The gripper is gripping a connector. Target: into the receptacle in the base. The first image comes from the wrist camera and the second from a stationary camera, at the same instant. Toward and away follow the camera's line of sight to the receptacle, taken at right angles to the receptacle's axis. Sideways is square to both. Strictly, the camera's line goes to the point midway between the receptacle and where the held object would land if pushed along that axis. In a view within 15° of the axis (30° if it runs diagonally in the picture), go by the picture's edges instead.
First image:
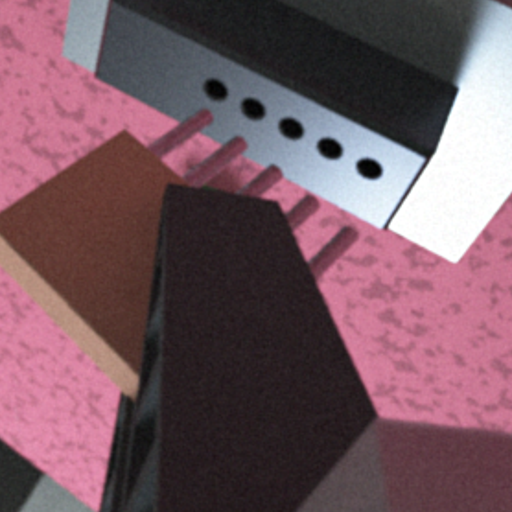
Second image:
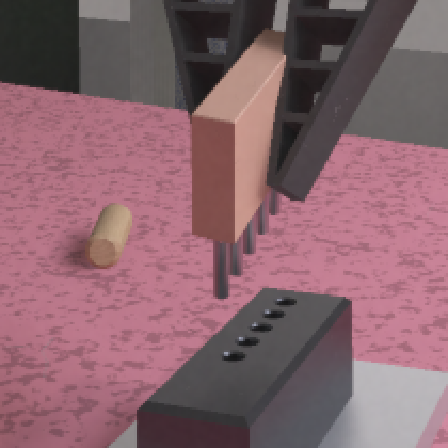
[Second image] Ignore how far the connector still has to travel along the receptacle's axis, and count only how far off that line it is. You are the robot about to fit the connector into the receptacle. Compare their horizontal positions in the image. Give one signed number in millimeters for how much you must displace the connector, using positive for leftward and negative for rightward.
-2 mm
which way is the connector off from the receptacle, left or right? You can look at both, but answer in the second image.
left
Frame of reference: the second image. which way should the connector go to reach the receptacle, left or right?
right
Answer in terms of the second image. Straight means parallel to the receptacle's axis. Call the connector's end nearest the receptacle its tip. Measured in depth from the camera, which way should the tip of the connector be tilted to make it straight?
Toward the camera
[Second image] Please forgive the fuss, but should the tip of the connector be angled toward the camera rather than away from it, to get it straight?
Yes
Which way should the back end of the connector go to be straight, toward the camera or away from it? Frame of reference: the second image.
Away from the camera, by 17°.
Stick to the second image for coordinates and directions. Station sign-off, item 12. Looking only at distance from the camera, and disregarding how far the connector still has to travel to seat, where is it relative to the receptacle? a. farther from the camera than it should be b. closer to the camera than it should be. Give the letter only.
a
